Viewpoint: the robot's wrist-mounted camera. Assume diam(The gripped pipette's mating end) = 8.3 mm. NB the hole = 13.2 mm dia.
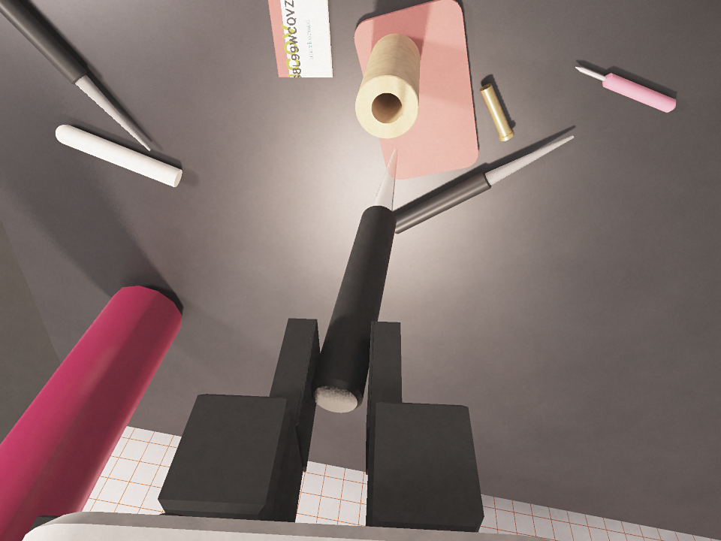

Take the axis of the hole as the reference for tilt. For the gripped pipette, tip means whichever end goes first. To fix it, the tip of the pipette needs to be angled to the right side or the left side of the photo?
It needs to be angled to the left side.
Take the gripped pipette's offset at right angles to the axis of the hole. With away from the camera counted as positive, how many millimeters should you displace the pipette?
-11.5 mm
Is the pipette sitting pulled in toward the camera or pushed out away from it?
Pushed out away from the camera, 11.5 mm.
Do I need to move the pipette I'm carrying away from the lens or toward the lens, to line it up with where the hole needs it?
I need to move it toward the lens.
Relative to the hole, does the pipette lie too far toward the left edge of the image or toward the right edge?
It lies too far toward the right edge.
